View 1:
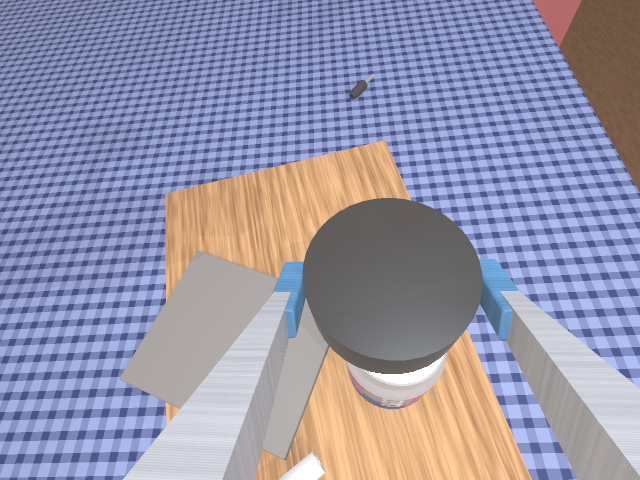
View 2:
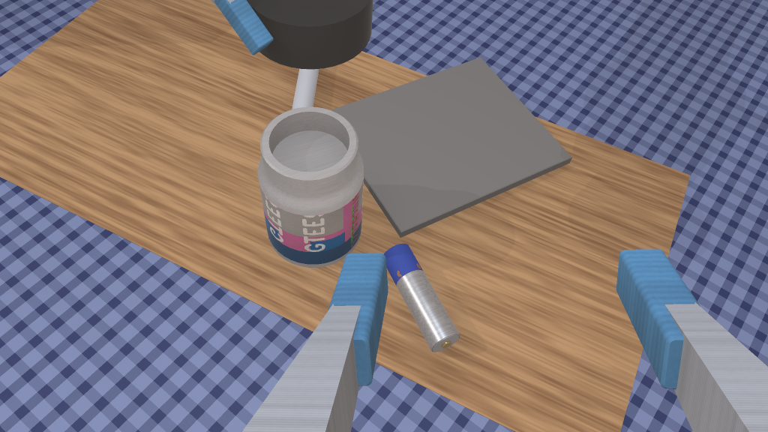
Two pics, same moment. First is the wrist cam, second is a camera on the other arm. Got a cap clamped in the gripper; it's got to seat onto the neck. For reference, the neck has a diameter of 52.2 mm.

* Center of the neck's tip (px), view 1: (397, 333)
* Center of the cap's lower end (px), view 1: (386, 295)
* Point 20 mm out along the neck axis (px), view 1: (400, 321)
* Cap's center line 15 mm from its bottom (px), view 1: (388, 279)
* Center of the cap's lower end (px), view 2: (310, 28)
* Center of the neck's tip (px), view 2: (309, 140)
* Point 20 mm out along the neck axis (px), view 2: (307, 114)
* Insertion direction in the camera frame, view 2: [-0.05, 0.57, 0.82]
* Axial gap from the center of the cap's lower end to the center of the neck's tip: 66.1 mm
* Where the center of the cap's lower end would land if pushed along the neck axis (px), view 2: (315, 127)
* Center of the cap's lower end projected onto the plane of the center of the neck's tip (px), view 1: (380, 341)
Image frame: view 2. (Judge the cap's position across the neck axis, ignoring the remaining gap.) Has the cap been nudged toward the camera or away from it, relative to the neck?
Away from it
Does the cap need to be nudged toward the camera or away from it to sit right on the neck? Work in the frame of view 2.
Toward it
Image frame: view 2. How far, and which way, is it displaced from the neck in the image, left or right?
3.6 mm right
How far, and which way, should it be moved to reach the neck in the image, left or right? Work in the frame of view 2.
3.6 mm left
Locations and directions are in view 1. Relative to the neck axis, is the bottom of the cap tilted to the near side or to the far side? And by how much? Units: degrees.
0 deg
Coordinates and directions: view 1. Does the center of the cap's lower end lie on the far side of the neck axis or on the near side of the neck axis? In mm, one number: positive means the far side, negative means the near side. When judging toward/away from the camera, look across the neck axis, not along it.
-6.3
